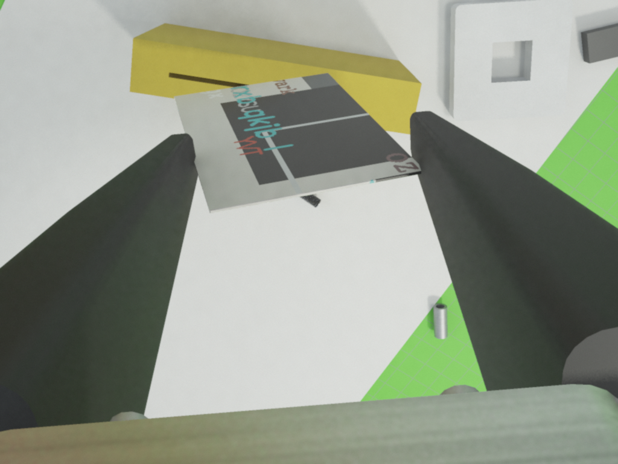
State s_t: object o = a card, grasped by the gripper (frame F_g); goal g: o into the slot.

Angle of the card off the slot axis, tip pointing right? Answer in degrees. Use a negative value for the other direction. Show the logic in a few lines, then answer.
Tip at (252, 85)
50 mm back along its center line: (286, 137)
If it were straight, that would be at (241, 115)
The difference has a component of 43.9 px right
At about 3.56 px/mm, that's 43.9 / 3.56 = 12.3 mm
Its tail end leans asin(12.3 / 50) = 14° that way, so its tip points left
So: -14

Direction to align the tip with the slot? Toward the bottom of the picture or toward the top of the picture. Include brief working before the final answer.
Tip at (252, 85), slot at (245, 86)
Gap along the axis ≈ 9.6 mm
Pushed straight in, it lands at (254, 81)
Its miss has a component of 5.6 px toward the top of the picture
Scale that way ≈ 2.83 px/mm
Offset = 5.6 / 2.83 = 2.0 mm
So: down

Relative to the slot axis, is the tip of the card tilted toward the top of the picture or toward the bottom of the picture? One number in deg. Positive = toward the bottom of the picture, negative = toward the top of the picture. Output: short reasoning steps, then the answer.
Tip at (252, 85)
50 mm back along its center line: (286, 137)
If it were straight, that would be at (241, 115)
The difference has a component of 23.9 px toward the bottom of the picture
At about 3.51 px/mm, that's 23.9 / 3.51 = 6.8 mm
Its tail end leans asin(6.8 / 50) = 8° that way, so its tip points toward the top of the picture
So: -8

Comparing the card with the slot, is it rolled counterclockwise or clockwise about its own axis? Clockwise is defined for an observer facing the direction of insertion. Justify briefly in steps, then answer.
Across its tip, its midline runs from (178, 96) to (323, 74)
Matched to the slot, that would run from (177, 78) to (322, 92)
So it's rolled about 14° counterclockwise
So: counterclockwise
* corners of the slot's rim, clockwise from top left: (170, 72), (319, 95), (318, 100), (170, 77)
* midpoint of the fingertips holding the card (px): (302, 144)
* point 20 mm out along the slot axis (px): (241, 96)
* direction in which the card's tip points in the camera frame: [-0.26, -0.47, 0.84]
